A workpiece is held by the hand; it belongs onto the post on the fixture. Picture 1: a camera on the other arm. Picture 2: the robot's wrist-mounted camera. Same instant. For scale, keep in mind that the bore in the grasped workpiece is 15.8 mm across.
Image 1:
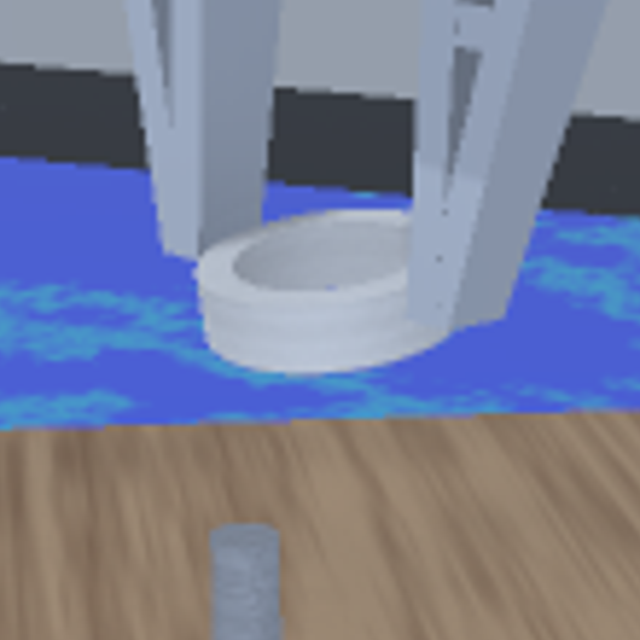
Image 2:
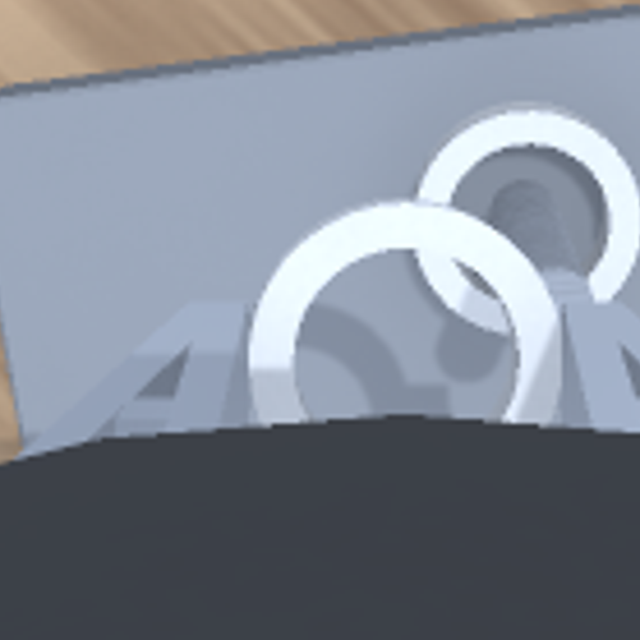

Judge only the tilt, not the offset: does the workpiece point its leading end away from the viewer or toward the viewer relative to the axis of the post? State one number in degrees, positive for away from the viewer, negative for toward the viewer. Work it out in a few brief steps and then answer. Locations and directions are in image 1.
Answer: If it were straight, the workpiece would be seen about 74° from end-on
It's seen about 69° from end-on
Its back end leans 74 - 69 = 5° toward the viewer, so its leading end points away from the viewer
=> 5
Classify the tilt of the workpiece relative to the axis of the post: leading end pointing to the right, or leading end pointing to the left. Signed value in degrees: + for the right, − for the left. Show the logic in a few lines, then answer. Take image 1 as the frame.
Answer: Leading end at (336, 322)
10 mm back along its center line: (321, 204)
If it were straight, that would be at (337, 200)
The difference has a component of 16.2 px to the left
At about 12.37 px/mm, that's 16.2 / 12.37 = 1.3 mm
Its back end leans asin(1.3 / 10) = 7° that way, so its leading end points to the right
=> 7
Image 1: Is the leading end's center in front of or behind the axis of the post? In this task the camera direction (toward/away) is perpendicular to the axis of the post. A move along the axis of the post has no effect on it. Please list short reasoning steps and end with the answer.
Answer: Image 1: leading end at (336, 322), post at (245, 535)
Image 2: leading end at (401, 350), post at (555, 305)
Let g be the gap along the axis, d the offset away from image 1's camera, and s the offset to the right in image 1
s ≈ 8.1 mm
In image 1 it looks 17.5 mm out along the axis: 0.93 g + 0.37 d - 0.01 s = 17.5
In image 2 it looks -0.5 mm out along the axis: 0.27 g + 0.9 d + 0.35 s = -0.5
Solving: g = 23.1 mm, d = -10.6 mm
=> in front
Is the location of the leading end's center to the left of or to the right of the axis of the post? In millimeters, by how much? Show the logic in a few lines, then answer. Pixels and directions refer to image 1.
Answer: Leading end at (336, 322), post at (245, 535)
Gap along the axis ≈ 23.2 mm
Pushed straight on, it lands at (335, 581)
Its miss has a component of 89.9 px to the right
Scale that way ≈ 11.07 px/mm
Offset = 89.9 / 11.07 = 8.1 mm
=> right, 8.1 mm
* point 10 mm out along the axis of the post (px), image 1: (243, 431)
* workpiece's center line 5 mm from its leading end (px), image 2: (406, 359)
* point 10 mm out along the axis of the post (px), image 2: (566, 338)
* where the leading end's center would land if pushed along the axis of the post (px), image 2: (395, 272)
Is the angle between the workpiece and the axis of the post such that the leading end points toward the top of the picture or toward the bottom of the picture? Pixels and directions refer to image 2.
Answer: down
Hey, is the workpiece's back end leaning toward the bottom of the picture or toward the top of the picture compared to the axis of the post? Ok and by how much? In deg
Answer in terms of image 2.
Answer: up, 9°
